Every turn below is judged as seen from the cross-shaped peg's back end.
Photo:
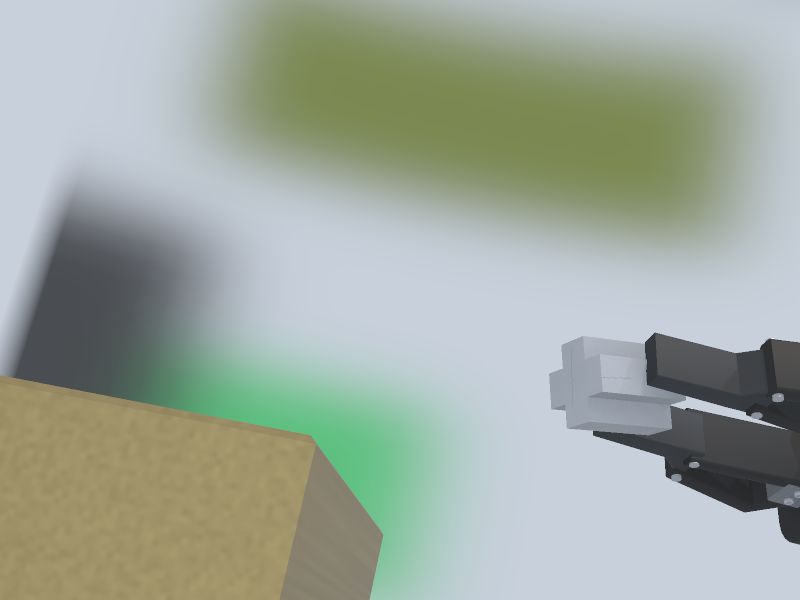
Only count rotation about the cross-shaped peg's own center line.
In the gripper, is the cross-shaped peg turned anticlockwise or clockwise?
Anticlockwise
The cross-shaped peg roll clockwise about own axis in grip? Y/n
No
